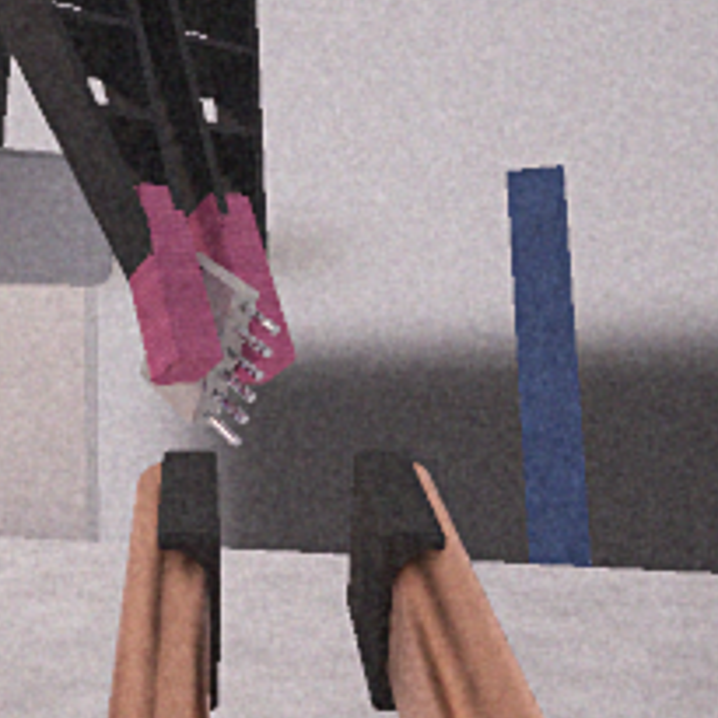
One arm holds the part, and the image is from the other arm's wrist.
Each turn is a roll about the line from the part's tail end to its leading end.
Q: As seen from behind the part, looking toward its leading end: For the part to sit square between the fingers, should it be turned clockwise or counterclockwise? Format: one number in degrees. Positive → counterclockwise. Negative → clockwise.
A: -4.5

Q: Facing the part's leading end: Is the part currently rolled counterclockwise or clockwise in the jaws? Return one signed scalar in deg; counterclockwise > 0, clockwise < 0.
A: -4.5
